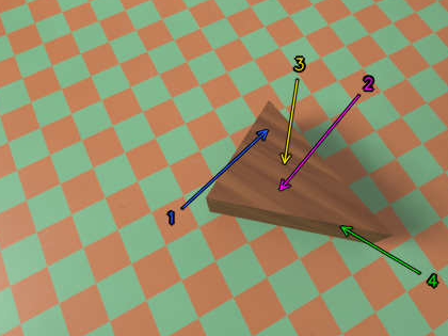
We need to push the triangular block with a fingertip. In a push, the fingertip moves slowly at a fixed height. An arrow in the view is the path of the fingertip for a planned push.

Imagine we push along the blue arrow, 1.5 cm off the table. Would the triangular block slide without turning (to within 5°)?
No.
